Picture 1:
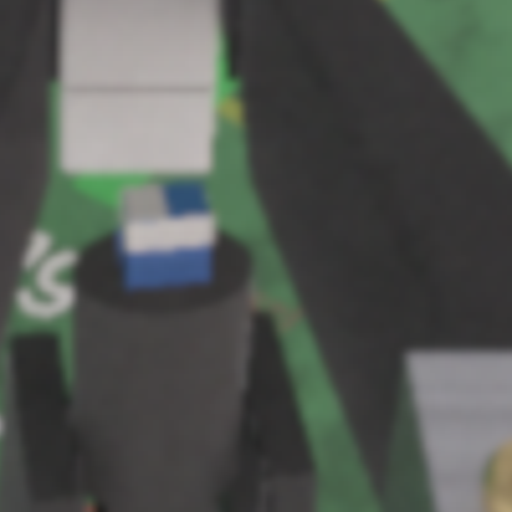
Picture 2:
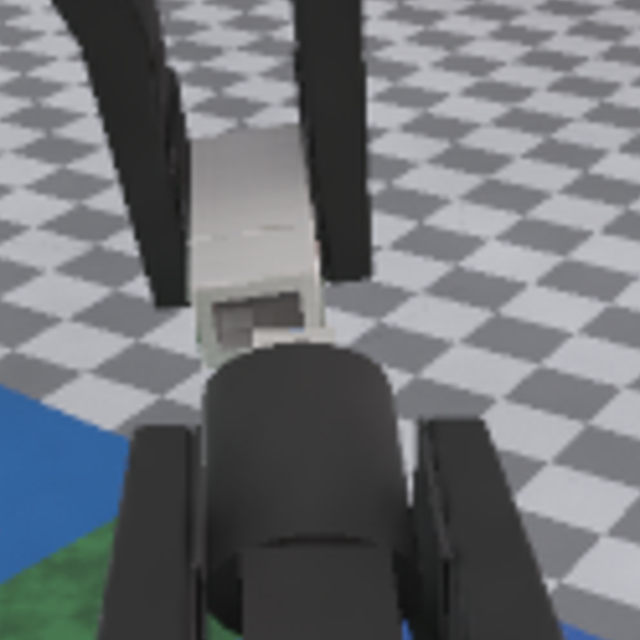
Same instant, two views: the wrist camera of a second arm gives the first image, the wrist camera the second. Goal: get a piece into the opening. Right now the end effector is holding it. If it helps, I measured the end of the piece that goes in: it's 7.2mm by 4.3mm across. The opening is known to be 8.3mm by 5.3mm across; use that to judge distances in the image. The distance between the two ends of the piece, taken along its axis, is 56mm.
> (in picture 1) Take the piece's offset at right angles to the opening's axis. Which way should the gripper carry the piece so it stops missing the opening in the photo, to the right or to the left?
It should carry it to the left.
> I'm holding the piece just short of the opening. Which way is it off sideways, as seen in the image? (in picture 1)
Right.
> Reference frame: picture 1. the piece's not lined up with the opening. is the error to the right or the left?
to the right
